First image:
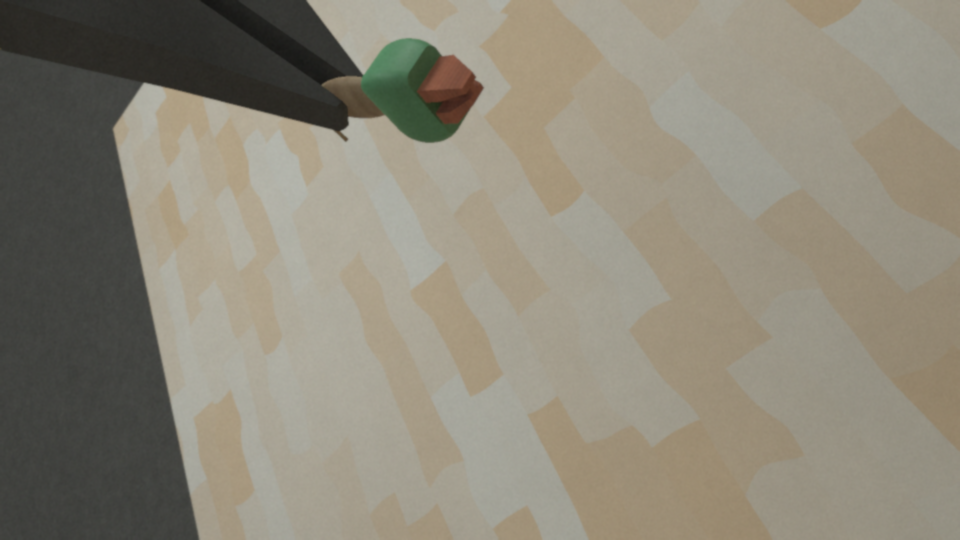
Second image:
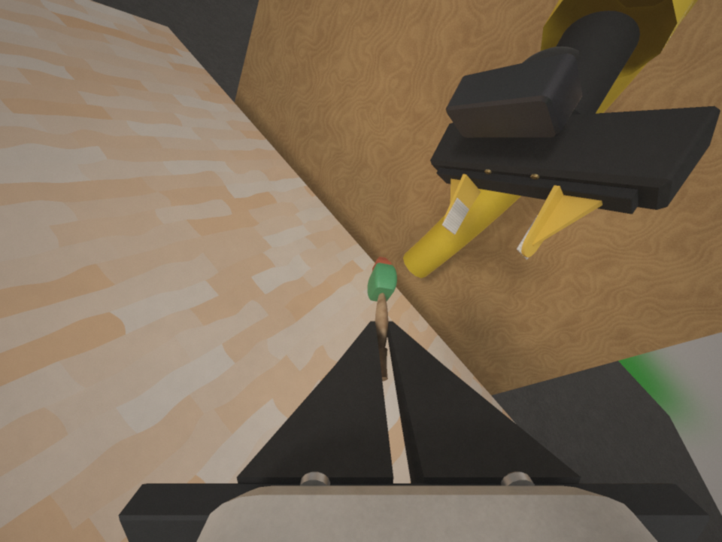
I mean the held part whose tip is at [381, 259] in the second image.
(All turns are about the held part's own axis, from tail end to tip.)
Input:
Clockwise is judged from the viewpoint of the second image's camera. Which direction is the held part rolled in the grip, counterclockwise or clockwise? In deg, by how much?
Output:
Clockwise, 14°

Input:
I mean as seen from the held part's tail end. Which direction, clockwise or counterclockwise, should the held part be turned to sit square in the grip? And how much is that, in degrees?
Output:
Counterclockwise, 14°

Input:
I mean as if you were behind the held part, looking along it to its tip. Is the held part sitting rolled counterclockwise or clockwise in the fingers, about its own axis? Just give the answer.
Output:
Clockwise
